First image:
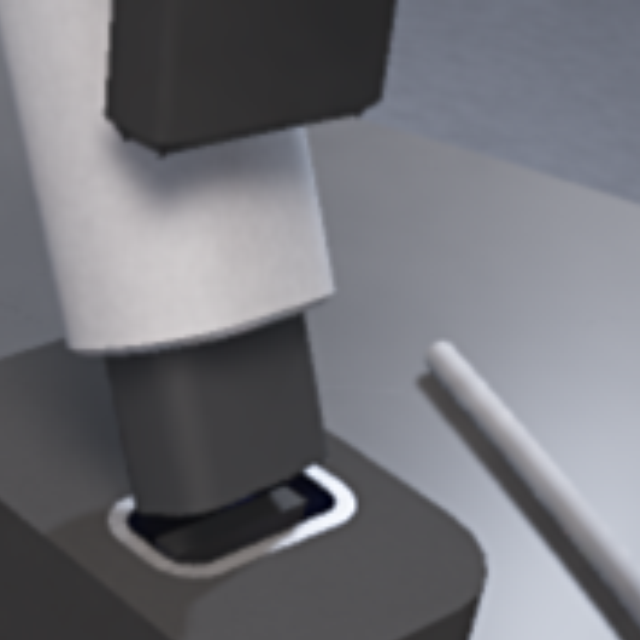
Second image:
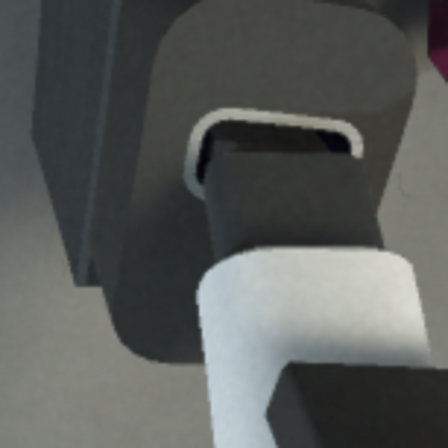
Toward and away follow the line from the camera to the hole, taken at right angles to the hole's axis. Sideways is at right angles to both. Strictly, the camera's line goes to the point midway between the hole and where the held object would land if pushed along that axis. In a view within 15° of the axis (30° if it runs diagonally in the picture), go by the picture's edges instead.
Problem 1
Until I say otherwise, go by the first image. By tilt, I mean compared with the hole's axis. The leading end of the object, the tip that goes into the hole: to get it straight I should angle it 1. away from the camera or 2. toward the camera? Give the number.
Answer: 1
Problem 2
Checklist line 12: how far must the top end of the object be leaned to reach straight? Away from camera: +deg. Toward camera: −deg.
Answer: -19°
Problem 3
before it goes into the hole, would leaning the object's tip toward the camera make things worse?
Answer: yes
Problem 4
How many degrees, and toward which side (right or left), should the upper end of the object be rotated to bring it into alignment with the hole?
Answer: 18° to the right
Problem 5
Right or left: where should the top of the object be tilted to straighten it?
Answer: right
